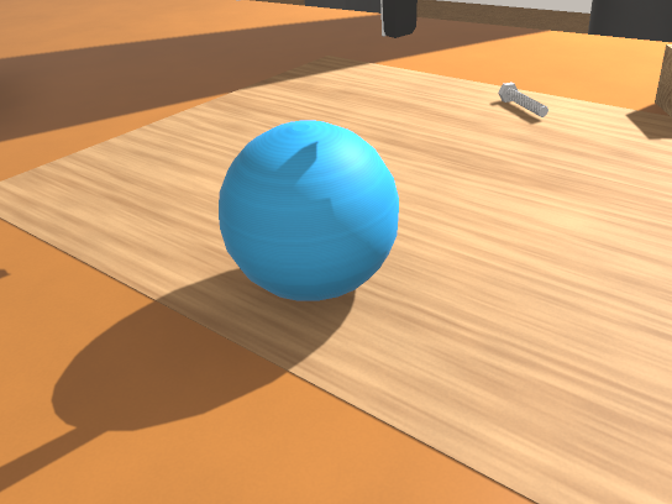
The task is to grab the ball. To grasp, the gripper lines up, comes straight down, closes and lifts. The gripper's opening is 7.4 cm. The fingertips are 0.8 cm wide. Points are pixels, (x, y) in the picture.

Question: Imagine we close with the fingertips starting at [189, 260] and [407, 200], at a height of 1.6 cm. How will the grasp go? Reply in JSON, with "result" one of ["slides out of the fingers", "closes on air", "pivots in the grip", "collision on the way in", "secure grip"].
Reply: {"result": "secure grip"}
